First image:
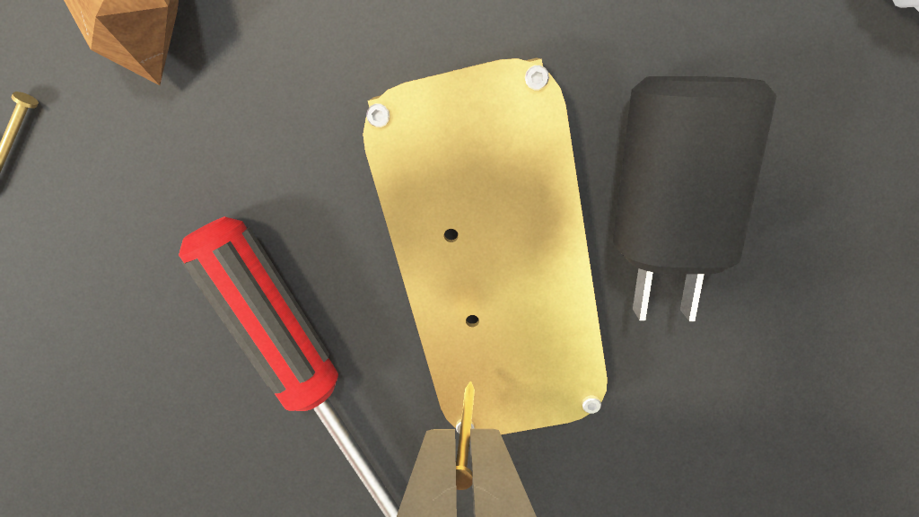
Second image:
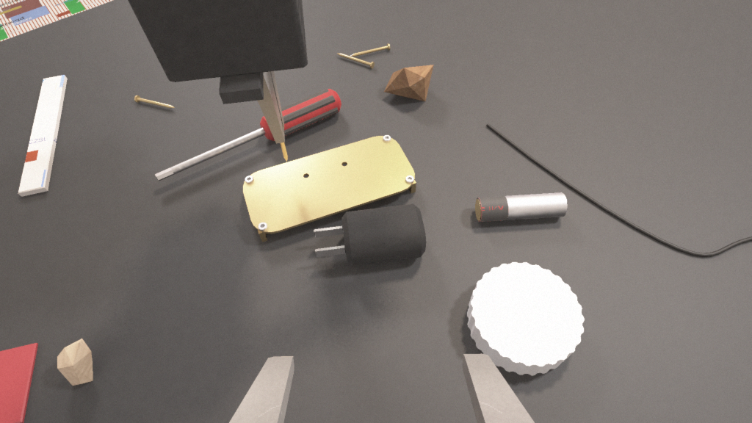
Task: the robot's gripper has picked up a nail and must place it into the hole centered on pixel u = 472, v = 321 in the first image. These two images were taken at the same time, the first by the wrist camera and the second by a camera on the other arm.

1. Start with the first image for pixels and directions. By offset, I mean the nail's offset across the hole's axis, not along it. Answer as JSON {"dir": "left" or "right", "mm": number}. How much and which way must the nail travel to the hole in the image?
{"dir": "right", "mm": 0.7}
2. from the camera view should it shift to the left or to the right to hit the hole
to the right
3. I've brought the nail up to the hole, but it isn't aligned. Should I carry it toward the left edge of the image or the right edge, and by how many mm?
The right edge, 0.7 mm
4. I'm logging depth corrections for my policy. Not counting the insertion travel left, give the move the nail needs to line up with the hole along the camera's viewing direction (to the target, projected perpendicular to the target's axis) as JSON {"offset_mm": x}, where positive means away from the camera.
{"offset_mm": -9.1}
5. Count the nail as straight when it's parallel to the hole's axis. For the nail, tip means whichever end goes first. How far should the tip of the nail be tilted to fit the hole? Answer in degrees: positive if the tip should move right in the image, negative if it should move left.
-4°
